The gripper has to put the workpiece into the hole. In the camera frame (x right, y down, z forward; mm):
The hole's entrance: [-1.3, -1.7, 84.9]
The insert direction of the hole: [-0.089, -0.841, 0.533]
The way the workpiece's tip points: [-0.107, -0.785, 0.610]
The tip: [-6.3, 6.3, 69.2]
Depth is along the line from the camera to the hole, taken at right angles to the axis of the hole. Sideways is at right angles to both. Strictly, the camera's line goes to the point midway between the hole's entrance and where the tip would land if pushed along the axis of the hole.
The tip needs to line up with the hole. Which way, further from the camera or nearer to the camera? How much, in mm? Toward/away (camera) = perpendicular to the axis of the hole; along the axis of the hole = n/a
Further, 8.9 mm
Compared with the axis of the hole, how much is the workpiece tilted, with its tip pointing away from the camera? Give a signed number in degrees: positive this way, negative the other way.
5
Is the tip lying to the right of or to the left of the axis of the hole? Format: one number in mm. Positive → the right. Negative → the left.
-6.3
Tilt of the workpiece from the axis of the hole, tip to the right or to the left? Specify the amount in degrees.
Left, 1°
